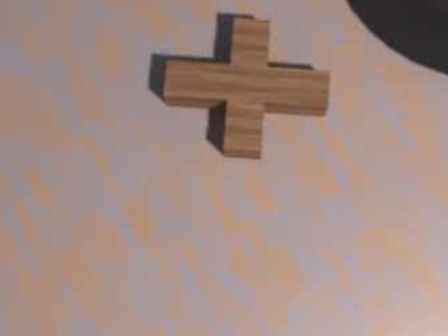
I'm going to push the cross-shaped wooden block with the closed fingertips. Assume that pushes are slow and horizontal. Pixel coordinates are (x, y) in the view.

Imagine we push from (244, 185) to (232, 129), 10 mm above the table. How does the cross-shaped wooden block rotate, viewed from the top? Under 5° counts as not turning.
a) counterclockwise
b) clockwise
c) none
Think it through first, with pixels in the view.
In the view, it goes mostly up.
The center of mass is at (247, 89).
The push's line passes left of the center of mass.
Pushing up, left of the center of mass, turns it clockwise.
Answer: b
